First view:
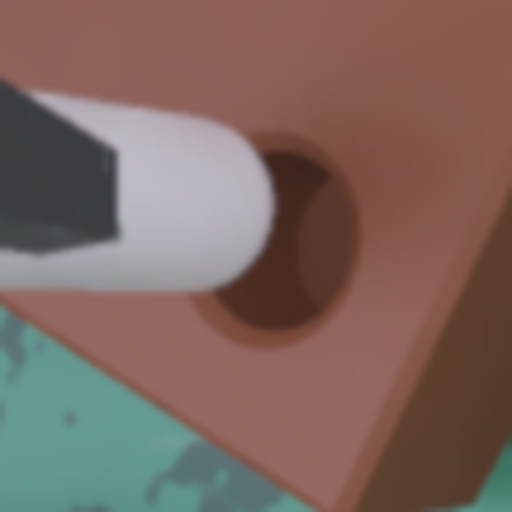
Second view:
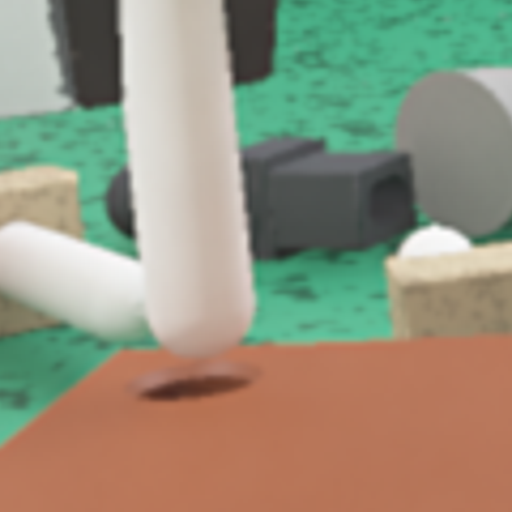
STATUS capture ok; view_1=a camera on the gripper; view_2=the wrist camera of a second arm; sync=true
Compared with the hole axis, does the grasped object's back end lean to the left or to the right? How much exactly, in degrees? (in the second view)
0 degrees

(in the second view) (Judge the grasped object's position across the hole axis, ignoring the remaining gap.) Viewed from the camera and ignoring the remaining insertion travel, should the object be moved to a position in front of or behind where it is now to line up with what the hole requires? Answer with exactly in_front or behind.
behind

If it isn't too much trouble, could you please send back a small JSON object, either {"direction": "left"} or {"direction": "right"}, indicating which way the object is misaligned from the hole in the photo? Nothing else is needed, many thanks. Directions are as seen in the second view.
{"direction": "right"}
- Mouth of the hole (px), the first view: [266, 241]
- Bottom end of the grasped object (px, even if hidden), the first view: [230, 209]
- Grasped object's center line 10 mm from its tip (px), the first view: [134, 200]
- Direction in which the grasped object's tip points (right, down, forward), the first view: [0.54, -0.15, 0.83]
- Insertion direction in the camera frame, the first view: [0.54, -0.15, 0.83]
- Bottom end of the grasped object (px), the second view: [205, 357]
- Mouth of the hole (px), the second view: [194, 380]
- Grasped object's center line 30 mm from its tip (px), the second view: [171, 33]
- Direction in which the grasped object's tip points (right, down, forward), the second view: [0.10, 0.99, 0.02]
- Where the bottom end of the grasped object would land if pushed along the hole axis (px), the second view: [208, 383]
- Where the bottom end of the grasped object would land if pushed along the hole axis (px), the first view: [252, 211]
